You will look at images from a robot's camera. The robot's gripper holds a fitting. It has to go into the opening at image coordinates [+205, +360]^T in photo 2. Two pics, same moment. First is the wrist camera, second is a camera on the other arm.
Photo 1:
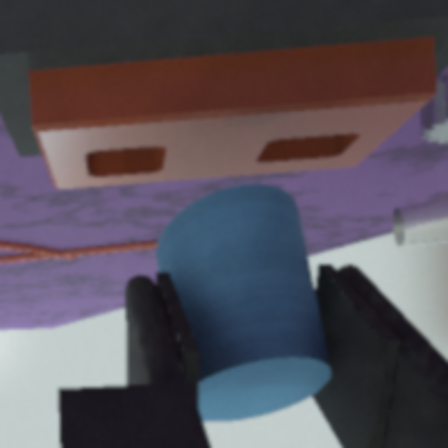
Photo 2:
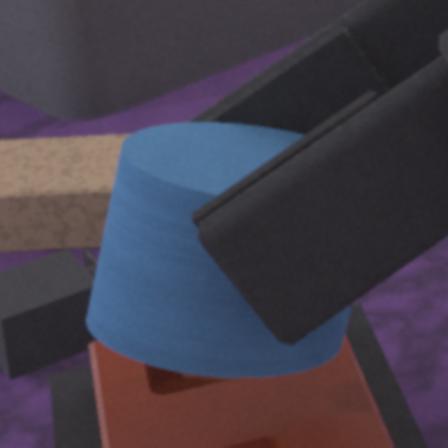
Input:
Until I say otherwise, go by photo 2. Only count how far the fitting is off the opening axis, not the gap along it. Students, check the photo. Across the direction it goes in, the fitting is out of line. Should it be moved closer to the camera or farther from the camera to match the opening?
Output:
Farther

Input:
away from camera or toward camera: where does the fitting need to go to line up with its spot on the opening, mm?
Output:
away from camera, 15 mm

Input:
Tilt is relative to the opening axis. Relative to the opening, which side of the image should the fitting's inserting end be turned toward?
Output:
Right

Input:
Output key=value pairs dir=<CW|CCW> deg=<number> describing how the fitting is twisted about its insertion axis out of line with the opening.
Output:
dir=CW deg=4
